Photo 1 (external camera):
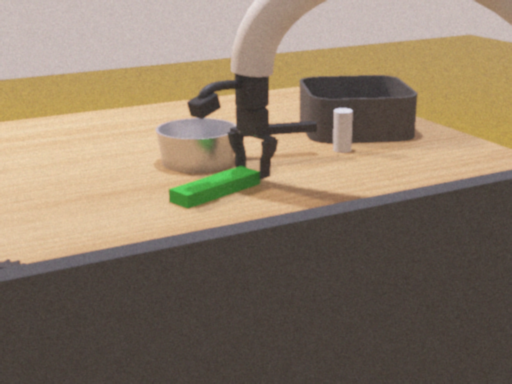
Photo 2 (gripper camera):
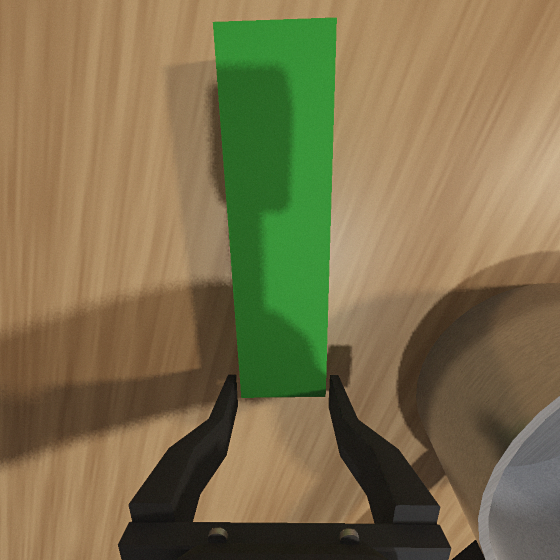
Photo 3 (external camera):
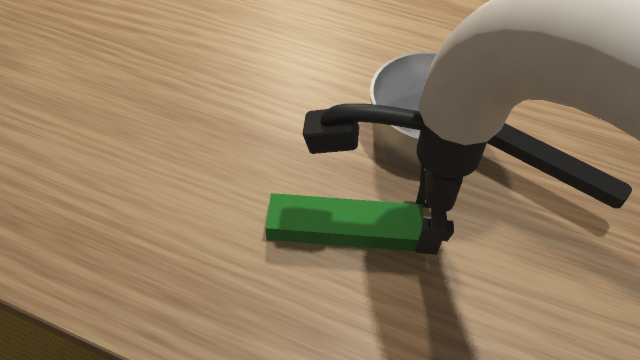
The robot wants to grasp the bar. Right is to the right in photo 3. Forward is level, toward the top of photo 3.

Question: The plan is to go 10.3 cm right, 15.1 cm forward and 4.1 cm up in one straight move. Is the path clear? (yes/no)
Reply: no
